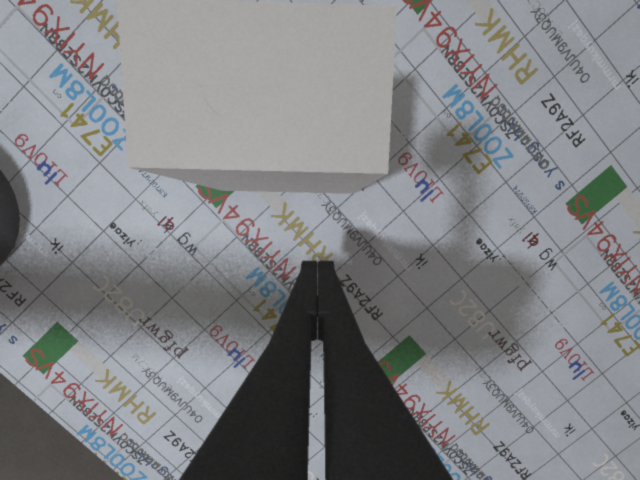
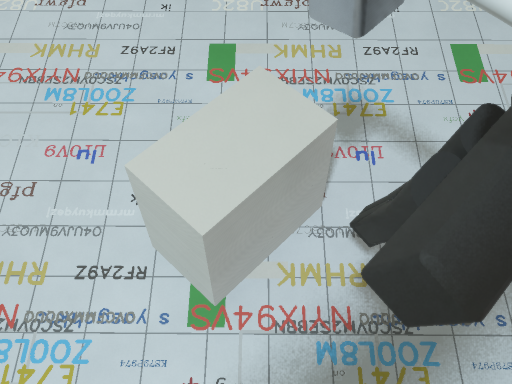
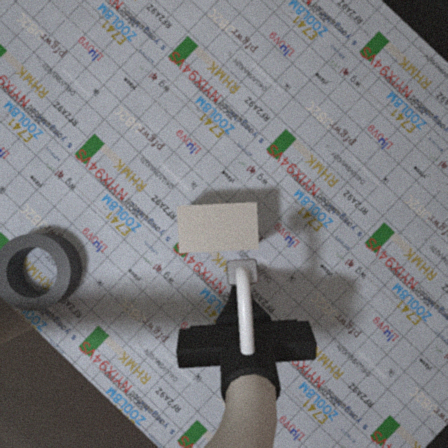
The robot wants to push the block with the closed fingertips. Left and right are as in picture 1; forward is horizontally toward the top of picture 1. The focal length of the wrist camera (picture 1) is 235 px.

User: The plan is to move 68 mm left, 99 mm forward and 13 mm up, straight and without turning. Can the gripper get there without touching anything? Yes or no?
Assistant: No

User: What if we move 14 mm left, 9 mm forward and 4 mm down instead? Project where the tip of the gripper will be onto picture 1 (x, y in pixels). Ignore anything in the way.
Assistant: (293, 256)

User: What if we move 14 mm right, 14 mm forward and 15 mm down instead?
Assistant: (340, 245)
